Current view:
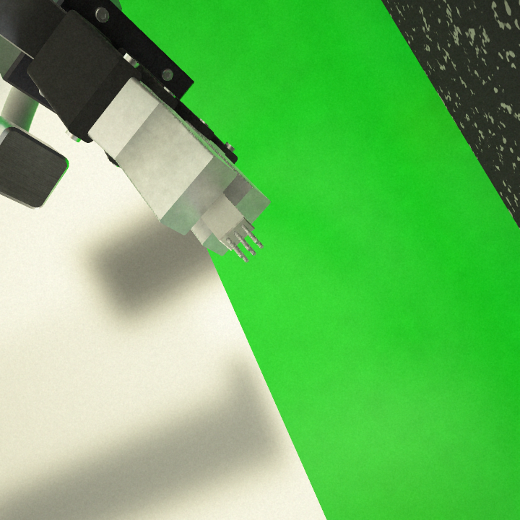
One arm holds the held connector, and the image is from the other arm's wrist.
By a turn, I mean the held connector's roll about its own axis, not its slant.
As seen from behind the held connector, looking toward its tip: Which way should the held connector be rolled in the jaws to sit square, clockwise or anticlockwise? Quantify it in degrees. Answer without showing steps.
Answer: Clockwise, 7°
